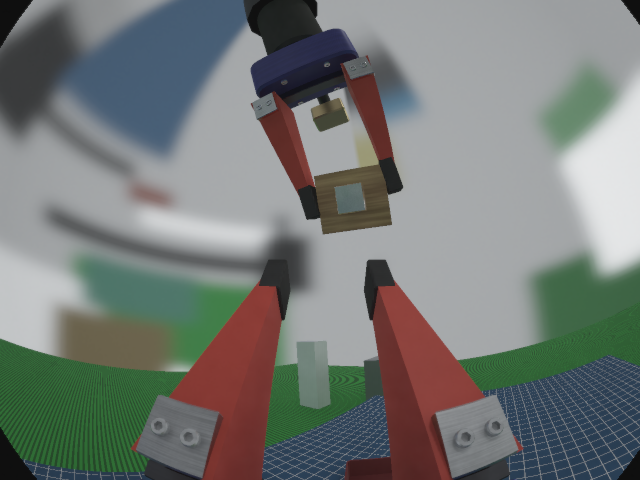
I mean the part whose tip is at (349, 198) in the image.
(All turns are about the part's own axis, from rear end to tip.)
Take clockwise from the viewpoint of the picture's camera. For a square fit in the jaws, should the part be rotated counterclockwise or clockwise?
counterclockwise

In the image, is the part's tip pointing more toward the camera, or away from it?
toward

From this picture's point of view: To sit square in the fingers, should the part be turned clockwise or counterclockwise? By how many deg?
counterclockwise, 9°

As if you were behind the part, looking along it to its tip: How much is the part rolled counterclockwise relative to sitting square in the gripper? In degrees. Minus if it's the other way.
9
